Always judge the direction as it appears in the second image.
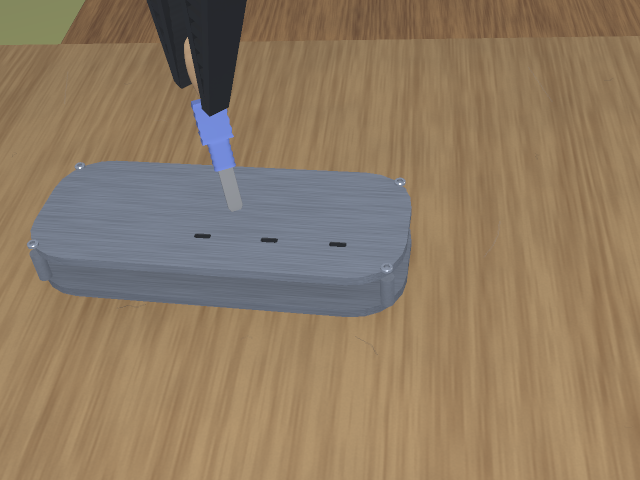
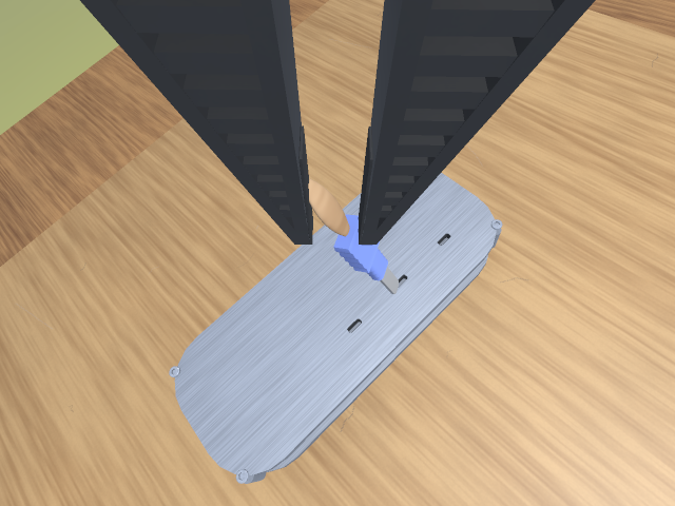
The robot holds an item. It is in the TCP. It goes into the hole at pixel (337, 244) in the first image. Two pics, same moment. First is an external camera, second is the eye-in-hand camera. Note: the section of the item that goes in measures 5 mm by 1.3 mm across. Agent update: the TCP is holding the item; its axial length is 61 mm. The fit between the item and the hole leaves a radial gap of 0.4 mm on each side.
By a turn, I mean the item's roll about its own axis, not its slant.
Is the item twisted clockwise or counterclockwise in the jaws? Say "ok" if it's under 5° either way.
Clockwise
